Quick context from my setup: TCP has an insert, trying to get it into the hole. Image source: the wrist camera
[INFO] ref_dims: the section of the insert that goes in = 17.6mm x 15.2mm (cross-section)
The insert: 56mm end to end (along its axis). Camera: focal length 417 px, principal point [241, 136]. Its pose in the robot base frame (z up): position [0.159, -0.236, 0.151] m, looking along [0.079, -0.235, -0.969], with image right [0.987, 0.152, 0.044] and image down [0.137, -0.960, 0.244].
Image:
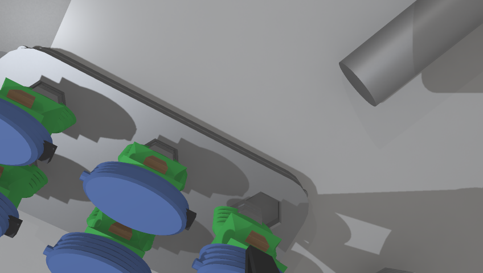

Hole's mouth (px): [260, 213]
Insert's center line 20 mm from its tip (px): [244, 239]
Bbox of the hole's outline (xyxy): [241, 194, 279, 232]
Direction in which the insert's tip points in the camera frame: [-0.02, -0.29, 0.96]
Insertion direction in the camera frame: [-0.04, -0.24, 0.97]
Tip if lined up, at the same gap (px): [261, 216]
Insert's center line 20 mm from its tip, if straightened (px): [246, 236]
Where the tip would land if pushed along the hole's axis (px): [243, 213]

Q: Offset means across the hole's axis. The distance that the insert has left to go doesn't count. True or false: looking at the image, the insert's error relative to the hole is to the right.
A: False

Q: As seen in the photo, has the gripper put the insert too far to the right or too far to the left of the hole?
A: It has put it too far to the left.

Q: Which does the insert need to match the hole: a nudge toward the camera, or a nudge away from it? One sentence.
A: It needs a nudge away from the camera.

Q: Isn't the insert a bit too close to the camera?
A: Yes

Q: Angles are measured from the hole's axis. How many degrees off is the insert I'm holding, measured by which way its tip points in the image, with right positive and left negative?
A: 2°

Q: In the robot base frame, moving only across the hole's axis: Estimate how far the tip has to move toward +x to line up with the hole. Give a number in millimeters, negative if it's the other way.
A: 8.1

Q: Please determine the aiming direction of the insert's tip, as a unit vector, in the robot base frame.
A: [0.02, 0.05, -1.00]

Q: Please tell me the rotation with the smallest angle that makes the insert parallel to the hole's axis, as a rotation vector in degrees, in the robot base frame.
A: [-3, 1, 0]

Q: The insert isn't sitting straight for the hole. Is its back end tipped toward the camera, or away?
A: Away

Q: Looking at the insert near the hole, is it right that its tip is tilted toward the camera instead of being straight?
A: Yes

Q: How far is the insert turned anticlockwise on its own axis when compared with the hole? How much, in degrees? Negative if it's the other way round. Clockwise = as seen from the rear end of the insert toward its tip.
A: -2
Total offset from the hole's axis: 8.1 mm
